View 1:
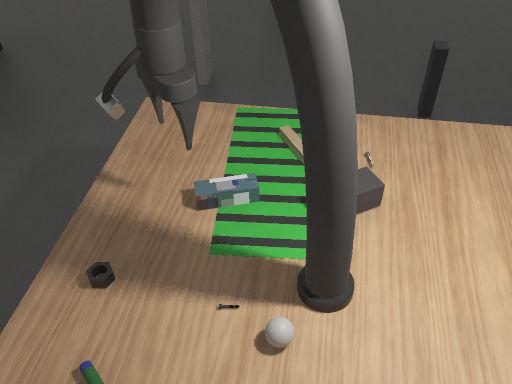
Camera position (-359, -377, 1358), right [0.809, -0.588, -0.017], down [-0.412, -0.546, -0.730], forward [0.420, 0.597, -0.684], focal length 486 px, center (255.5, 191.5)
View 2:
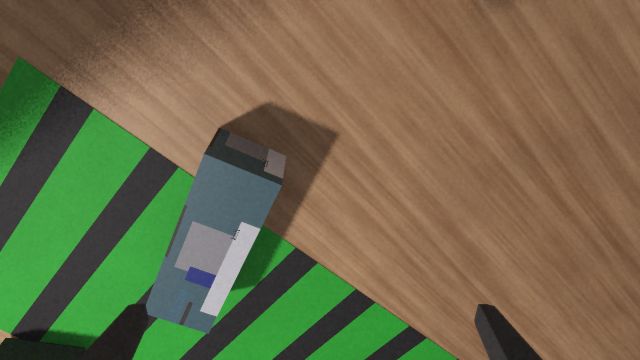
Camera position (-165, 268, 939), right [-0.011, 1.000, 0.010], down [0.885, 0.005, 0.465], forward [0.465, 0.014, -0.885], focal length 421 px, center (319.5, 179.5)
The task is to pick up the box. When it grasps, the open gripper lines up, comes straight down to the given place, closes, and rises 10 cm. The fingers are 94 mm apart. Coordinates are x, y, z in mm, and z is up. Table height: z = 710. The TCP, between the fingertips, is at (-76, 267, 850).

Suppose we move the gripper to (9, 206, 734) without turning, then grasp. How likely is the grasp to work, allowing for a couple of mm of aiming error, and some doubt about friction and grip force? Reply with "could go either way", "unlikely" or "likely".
likely

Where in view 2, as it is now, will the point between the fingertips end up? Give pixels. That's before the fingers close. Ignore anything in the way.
(213, 274)

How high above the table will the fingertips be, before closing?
24 mm

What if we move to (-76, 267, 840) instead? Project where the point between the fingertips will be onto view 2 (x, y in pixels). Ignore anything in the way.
(312, 288)

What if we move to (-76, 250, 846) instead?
(254, 302)
